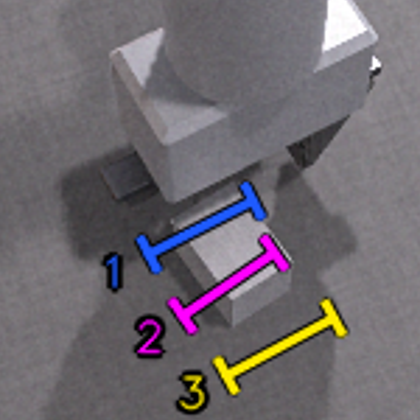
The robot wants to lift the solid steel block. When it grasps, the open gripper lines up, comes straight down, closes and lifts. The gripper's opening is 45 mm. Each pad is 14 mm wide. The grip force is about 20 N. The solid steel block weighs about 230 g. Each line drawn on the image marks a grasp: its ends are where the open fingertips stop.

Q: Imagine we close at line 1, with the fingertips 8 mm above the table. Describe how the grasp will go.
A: It's held firmly, and lifts cleanly.
